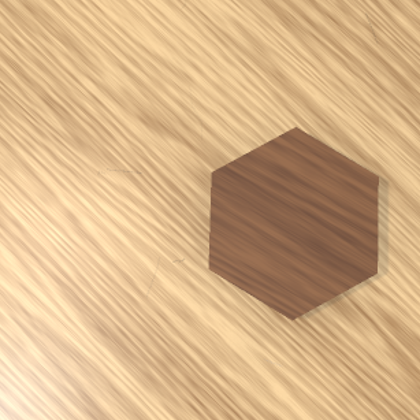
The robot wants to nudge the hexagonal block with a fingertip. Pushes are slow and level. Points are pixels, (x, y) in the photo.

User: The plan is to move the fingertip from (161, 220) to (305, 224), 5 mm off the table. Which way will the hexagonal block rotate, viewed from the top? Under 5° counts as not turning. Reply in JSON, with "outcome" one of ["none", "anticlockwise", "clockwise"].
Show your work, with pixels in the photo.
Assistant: In the photo, it goes mostly right.
The center of mass is at (292, 223).
The push's line passes through the center of mass.
Pushing right, through the center of mass, slides it with almost no turn.
Answer: {"outcome": "none"}
